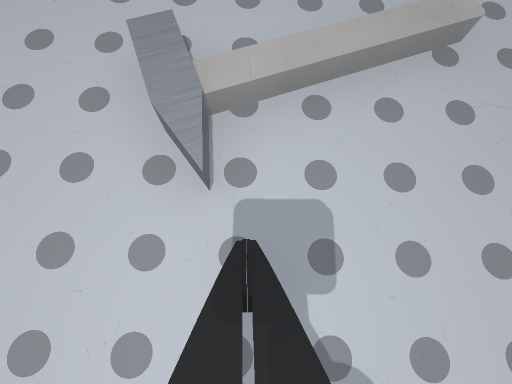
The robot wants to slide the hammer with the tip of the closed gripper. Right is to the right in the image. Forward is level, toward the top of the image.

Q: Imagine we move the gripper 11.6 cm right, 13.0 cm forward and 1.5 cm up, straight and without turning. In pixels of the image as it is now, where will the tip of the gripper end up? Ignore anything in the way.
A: (435, 31)

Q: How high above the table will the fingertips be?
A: 3.3 cm

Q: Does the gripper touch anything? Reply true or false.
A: false
